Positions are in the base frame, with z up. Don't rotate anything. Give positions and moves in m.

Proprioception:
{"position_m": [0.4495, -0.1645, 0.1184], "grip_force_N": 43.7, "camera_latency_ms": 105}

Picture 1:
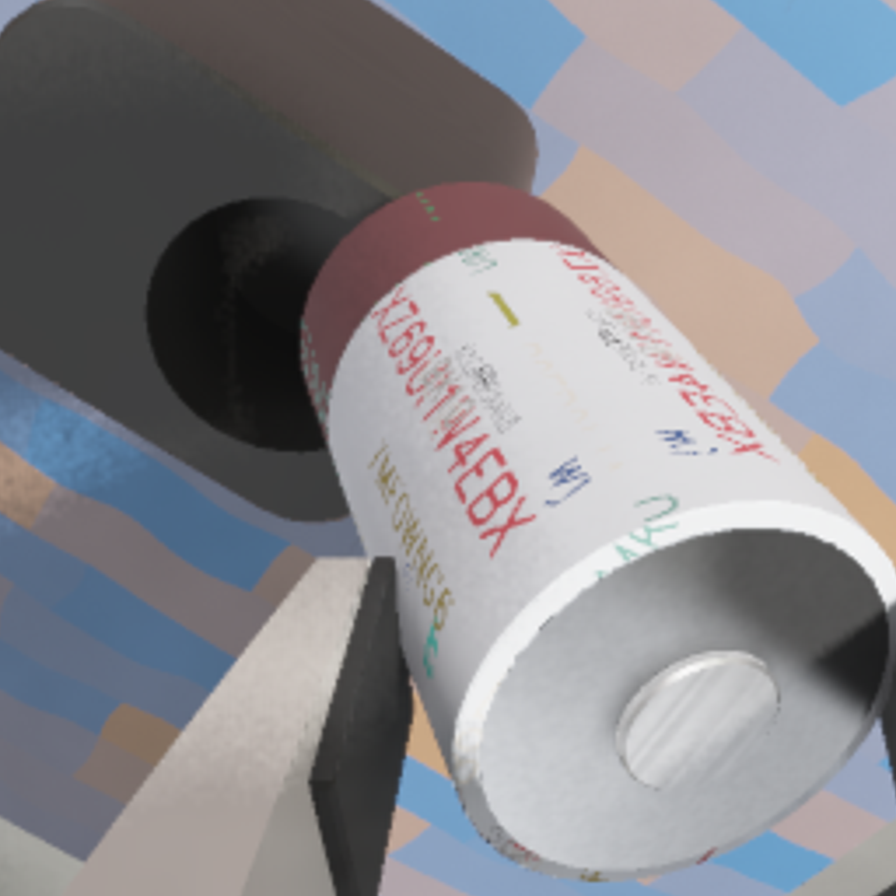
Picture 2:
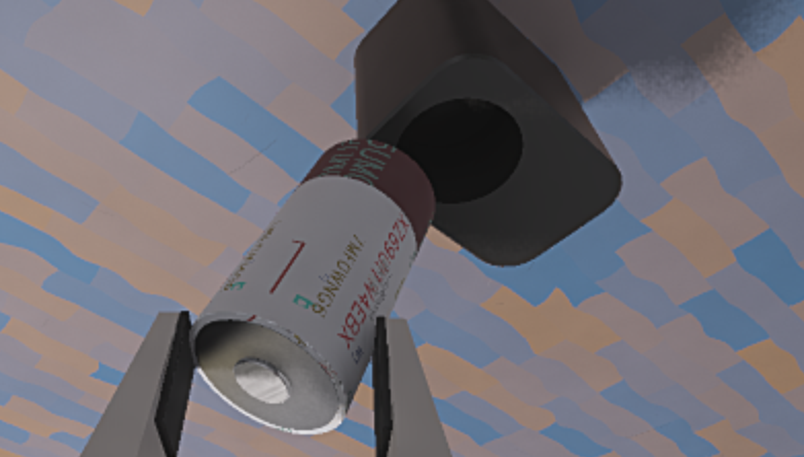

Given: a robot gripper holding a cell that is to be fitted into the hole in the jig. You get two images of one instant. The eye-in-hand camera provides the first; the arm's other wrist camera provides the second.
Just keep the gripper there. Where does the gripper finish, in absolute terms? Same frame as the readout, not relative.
[0.4495, -0.1645, 0.1184]
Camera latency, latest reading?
105 ms
